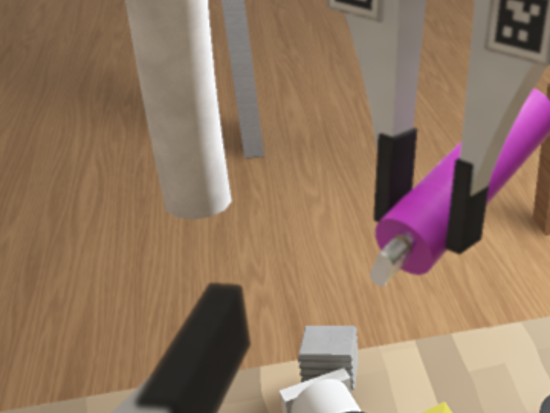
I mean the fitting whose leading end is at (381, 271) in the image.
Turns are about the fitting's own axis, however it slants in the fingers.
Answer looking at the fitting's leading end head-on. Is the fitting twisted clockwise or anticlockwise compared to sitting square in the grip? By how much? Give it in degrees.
clockwise, 25°
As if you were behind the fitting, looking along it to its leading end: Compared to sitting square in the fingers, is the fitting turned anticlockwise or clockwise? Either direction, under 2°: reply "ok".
anticlockwise
